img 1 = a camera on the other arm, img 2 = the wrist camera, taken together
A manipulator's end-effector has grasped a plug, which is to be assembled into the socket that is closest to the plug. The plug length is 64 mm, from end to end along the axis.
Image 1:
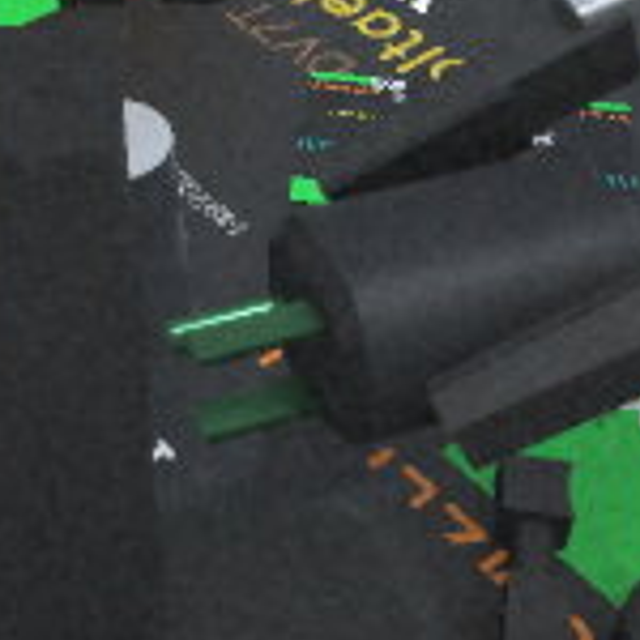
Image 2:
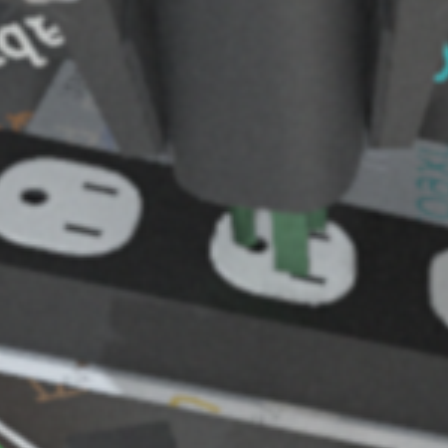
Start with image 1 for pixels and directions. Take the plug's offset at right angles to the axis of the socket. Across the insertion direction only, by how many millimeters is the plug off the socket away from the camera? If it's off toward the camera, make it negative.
-2.4 mm
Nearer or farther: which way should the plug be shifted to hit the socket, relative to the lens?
Farther
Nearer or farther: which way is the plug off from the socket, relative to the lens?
Nearer
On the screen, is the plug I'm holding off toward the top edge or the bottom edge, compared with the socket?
top
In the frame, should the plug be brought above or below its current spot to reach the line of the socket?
Below
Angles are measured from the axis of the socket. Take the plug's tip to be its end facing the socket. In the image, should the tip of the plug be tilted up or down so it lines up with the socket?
up
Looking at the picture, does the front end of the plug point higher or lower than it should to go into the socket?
lower
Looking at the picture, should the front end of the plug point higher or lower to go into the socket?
higher
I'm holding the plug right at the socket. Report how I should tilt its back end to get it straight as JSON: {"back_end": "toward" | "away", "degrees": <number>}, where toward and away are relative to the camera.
{"back_end": "toward", "degrees": 8}
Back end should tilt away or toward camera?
toward
